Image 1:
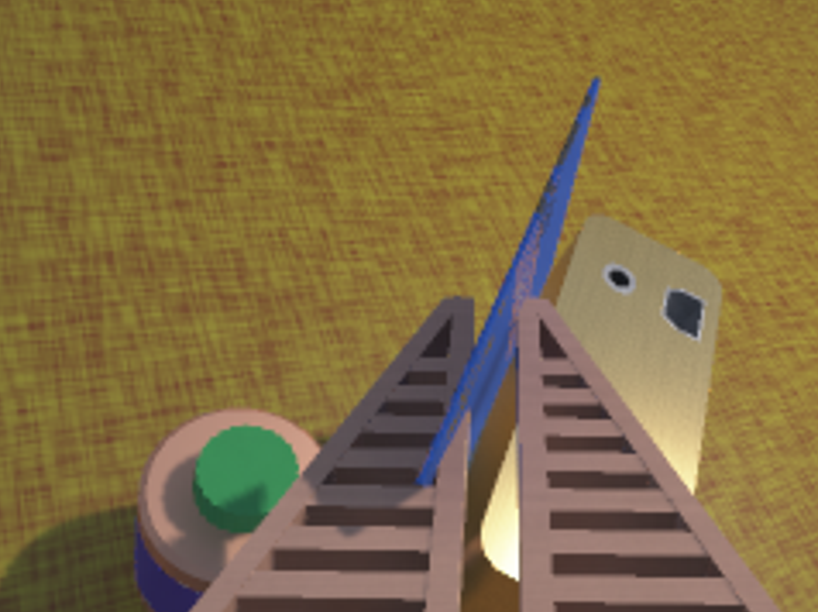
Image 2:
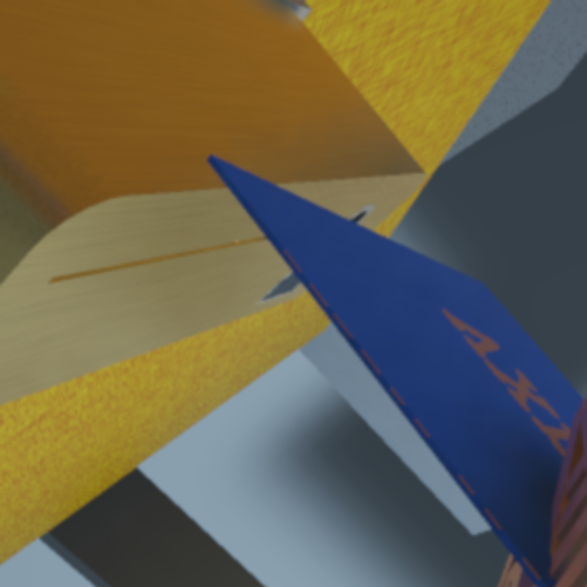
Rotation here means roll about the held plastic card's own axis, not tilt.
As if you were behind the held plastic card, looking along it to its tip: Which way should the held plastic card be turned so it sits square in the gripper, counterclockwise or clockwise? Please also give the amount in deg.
Counterclockwise, 22°

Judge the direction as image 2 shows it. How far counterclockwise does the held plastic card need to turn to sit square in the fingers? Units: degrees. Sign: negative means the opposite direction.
+22
